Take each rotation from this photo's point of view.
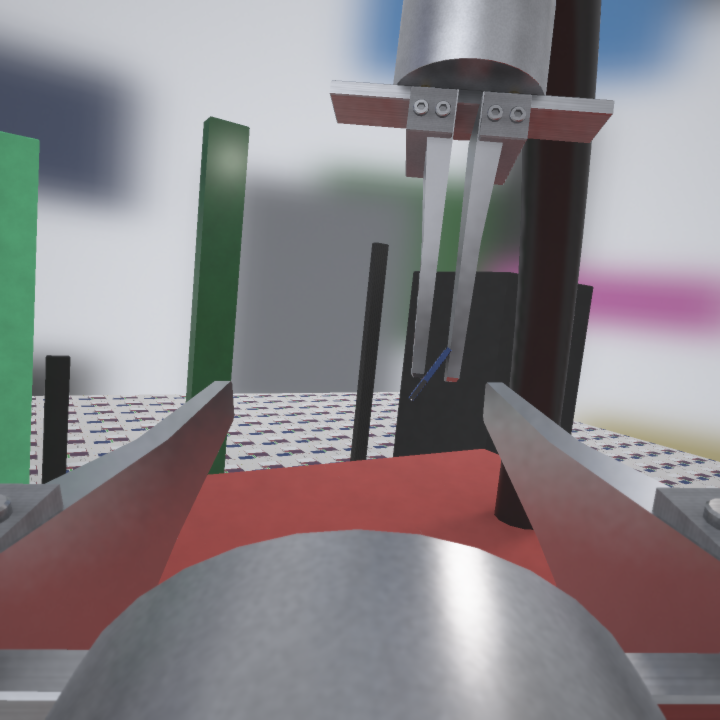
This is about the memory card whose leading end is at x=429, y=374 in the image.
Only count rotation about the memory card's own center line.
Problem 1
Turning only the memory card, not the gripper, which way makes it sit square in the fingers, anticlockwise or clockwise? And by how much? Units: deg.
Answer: anticlockwise, 30 deg
